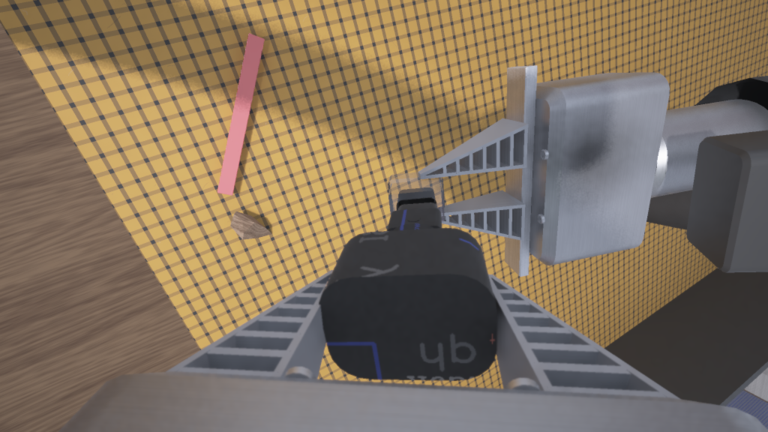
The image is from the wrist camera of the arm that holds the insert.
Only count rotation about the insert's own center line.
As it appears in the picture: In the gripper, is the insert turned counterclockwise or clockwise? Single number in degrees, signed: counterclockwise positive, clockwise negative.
6
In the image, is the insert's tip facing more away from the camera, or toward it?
away
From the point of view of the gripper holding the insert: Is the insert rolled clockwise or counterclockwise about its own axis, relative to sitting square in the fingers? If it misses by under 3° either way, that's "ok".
counterclockwise
